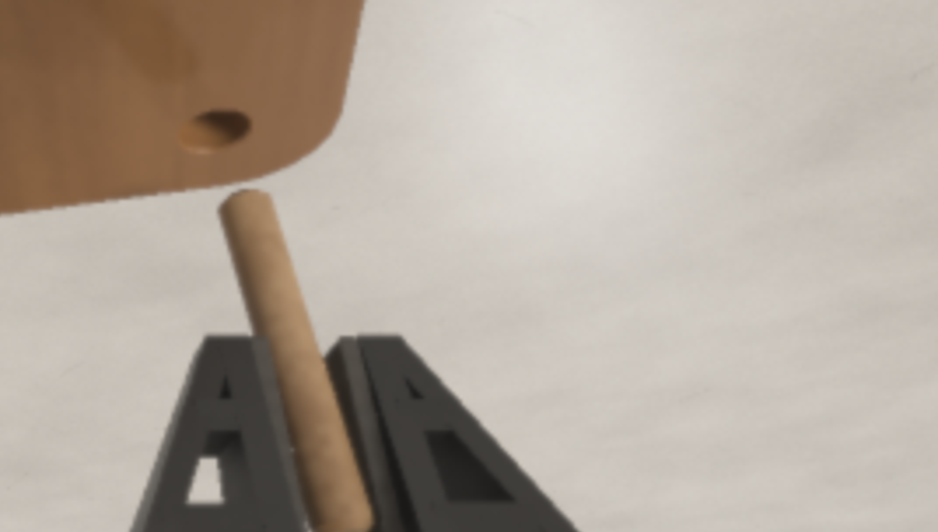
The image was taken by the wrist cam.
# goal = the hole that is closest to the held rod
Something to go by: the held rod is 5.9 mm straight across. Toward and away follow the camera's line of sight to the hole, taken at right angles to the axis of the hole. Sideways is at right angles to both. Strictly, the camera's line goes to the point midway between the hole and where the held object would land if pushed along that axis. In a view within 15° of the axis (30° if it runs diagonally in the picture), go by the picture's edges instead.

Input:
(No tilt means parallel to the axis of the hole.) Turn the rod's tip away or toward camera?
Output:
away

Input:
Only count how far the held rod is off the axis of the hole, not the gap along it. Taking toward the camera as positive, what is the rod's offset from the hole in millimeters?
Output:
-1.2 mm

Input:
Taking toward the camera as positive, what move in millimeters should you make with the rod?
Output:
1.2 mm

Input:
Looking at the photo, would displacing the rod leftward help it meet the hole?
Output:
Yes

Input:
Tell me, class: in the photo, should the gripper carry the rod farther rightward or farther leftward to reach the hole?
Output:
It should carry it farther leftward.

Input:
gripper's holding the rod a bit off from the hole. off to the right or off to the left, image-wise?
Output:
to the right

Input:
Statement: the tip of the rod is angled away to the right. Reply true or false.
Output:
false

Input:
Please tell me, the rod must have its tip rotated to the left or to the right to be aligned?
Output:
To the right.

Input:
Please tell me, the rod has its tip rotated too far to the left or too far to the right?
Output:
Too far to the left.
